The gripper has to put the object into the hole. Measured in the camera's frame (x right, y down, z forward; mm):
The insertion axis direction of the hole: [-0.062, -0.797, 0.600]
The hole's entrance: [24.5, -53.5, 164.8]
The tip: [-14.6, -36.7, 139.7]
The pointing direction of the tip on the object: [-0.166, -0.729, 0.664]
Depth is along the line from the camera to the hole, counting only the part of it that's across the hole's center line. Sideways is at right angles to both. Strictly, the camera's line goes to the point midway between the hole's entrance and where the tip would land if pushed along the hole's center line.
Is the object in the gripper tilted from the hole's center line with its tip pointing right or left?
left
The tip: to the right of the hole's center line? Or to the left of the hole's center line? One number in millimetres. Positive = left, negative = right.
39
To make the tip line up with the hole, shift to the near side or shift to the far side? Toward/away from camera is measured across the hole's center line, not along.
far side
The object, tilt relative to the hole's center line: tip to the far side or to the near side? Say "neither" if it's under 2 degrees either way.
far side
